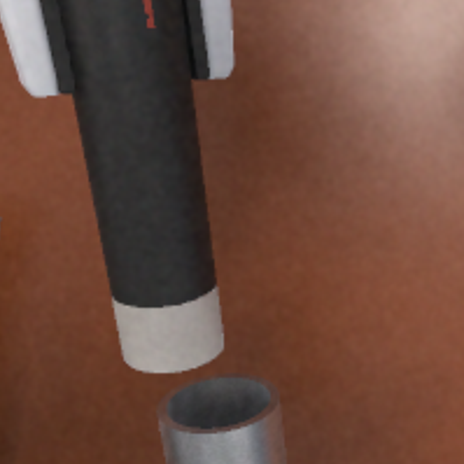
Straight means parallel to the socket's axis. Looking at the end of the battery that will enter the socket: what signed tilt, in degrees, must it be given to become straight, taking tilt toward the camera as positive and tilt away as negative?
2°
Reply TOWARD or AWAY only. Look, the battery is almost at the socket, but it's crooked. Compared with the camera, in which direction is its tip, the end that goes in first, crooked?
AWAY
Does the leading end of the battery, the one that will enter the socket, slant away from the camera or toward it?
away
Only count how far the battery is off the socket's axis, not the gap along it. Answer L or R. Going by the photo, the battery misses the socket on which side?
L
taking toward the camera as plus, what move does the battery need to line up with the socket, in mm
+1.5 mm
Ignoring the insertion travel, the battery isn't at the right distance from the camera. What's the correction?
Bring it closer to the camera.
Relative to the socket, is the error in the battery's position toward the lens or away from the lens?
Away from the lens
